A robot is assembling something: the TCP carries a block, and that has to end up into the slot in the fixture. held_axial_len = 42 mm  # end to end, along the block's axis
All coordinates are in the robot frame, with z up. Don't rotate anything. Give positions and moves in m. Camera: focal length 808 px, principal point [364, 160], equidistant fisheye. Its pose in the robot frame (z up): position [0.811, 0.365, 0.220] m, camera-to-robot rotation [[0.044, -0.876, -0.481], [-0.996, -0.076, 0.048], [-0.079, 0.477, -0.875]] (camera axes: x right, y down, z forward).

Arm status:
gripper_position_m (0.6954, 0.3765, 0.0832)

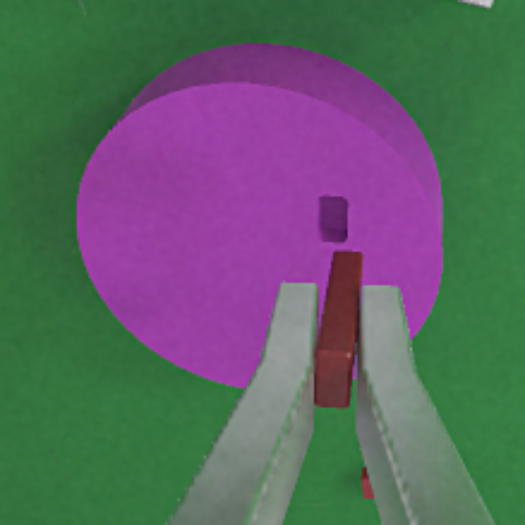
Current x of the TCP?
0.6954
